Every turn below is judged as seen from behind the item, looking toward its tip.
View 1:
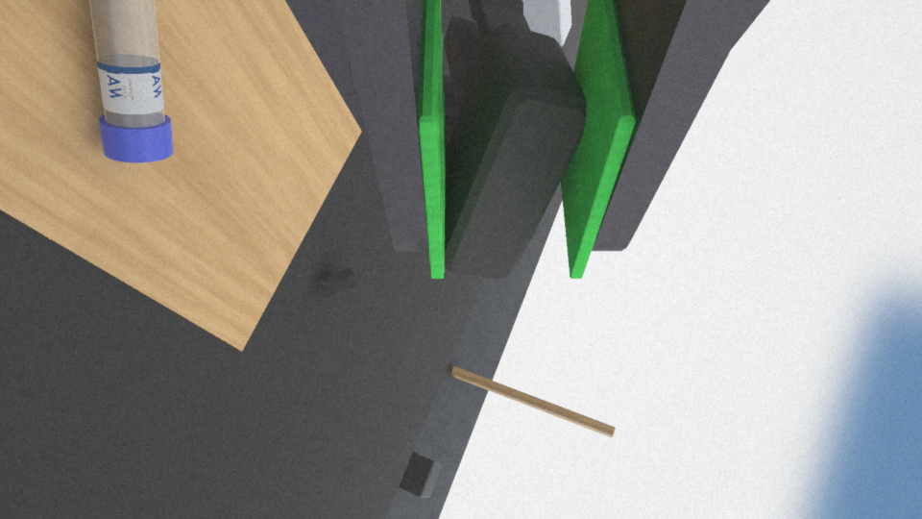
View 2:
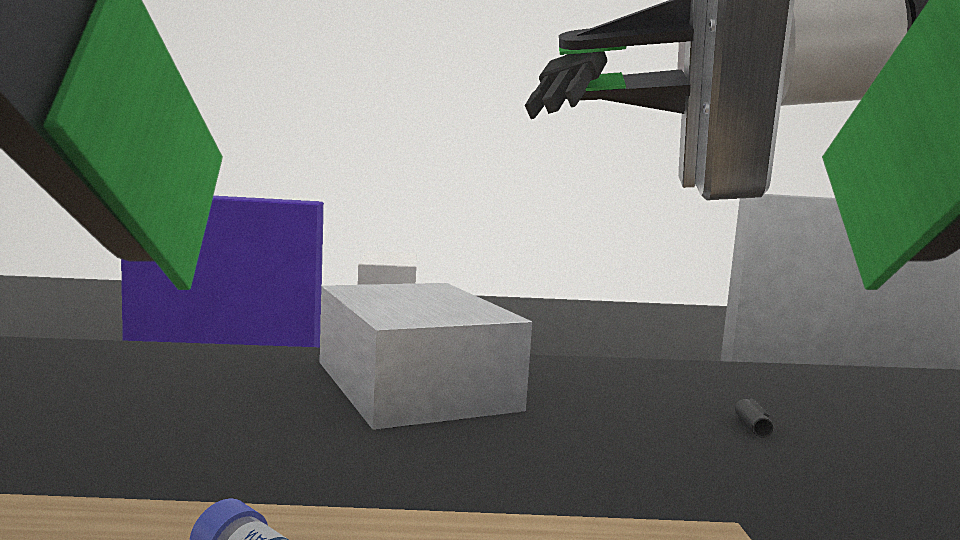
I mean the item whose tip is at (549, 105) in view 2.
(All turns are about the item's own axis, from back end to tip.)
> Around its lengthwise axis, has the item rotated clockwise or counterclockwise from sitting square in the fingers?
Clockwise
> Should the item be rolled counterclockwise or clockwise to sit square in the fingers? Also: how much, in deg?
Counterclockwise, 18°
